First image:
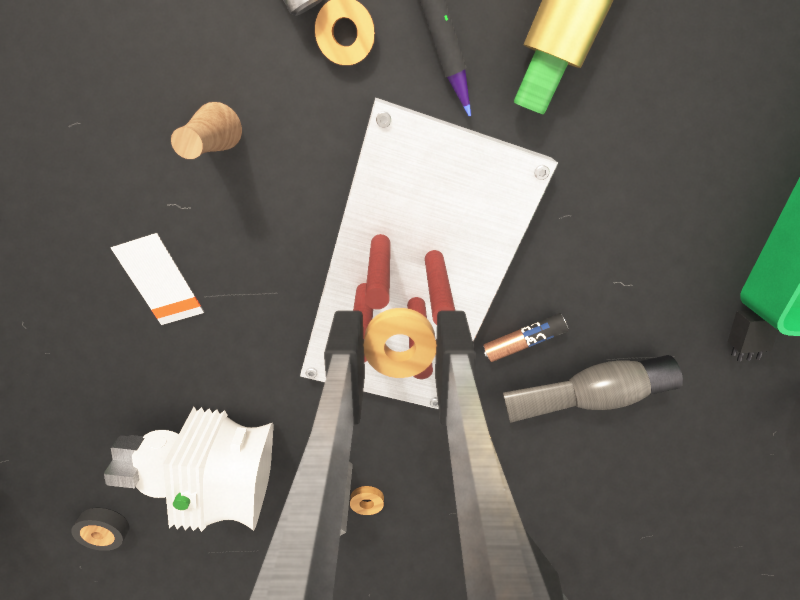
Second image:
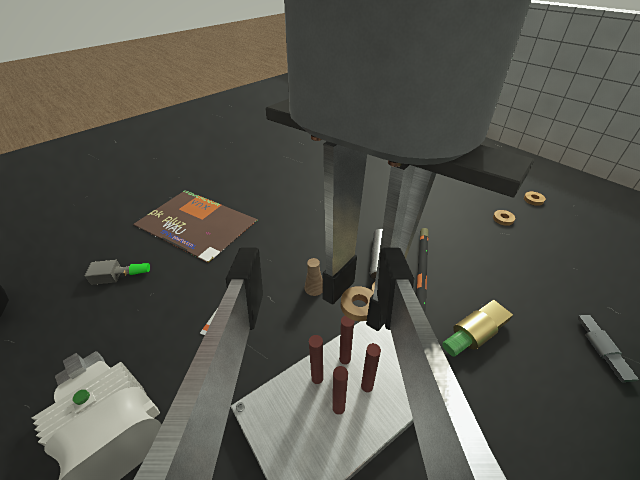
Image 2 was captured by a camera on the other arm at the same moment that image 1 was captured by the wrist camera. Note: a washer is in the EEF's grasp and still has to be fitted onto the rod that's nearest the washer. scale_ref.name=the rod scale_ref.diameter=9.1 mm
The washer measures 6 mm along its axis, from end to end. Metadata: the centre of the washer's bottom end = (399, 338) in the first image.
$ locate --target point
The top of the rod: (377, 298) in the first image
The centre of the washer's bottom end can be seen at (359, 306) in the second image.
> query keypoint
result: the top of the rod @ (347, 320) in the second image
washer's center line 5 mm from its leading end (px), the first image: (399, 347)
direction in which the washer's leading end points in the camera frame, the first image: [0.00, -0.45, 0.89]
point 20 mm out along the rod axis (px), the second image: (348, 302)
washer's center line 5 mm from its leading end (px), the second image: (359, 301)
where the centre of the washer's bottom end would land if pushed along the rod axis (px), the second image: (356, 328)
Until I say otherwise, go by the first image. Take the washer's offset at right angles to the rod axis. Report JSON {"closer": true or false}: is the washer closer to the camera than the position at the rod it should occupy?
{"closer": false}
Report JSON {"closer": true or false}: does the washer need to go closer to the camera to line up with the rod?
{"closer": true}
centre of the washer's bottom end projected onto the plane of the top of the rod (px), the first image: (399, 301)
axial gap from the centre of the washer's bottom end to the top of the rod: 24.1 mm
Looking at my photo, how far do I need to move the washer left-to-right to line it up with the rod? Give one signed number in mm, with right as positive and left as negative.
-8.1 mm
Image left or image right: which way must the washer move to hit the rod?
Image left
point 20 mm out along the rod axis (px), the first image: (375, 328)
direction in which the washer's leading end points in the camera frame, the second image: [-0.01, 0.76, 0.64]
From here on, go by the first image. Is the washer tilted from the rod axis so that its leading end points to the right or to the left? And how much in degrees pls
right, 1°
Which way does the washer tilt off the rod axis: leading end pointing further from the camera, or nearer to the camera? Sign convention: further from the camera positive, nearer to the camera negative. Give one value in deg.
3
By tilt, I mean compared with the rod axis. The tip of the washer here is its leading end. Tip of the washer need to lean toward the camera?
Yes
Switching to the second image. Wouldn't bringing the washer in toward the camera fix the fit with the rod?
No
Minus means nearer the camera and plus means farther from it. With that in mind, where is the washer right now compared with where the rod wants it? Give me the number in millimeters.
-5.0 mm
